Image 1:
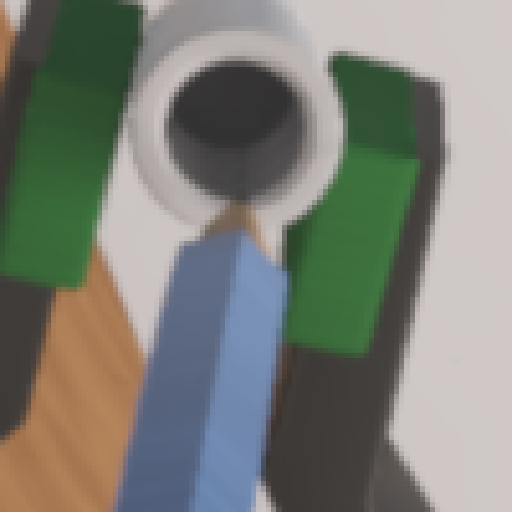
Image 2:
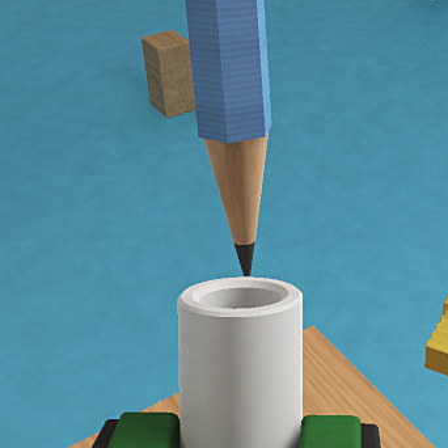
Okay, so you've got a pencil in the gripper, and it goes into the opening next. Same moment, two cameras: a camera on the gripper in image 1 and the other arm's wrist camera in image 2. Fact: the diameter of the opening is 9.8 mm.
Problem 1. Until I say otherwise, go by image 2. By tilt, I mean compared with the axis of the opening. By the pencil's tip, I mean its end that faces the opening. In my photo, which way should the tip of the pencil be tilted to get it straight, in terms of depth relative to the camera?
Toward the camera
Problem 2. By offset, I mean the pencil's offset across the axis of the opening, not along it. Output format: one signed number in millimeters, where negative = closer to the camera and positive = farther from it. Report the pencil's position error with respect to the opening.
-4.0
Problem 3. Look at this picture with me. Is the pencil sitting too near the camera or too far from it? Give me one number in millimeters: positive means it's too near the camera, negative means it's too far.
+4.0 mm
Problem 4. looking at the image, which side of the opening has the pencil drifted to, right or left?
right
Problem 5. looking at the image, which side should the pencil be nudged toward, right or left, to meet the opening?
left
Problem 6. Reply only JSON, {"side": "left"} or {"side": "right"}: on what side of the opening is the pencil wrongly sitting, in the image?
{"side": "right"}
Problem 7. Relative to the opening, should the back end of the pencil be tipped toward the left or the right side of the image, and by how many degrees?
Toward the right side, 4 degrees
